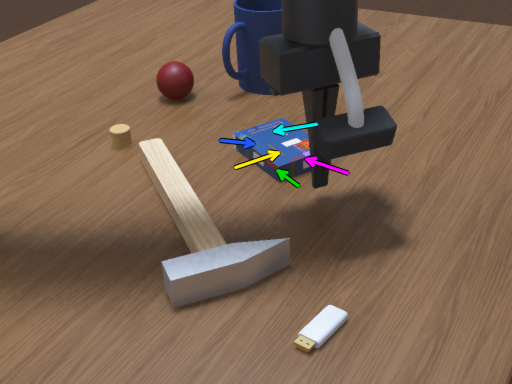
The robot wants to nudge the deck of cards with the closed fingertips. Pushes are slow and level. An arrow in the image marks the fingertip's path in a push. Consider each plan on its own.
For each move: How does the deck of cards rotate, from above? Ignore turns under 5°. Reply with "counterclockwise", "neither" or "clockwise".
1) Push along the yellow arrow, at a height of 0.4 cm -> neither
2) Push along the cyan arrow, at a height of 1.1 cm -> counterclockwise
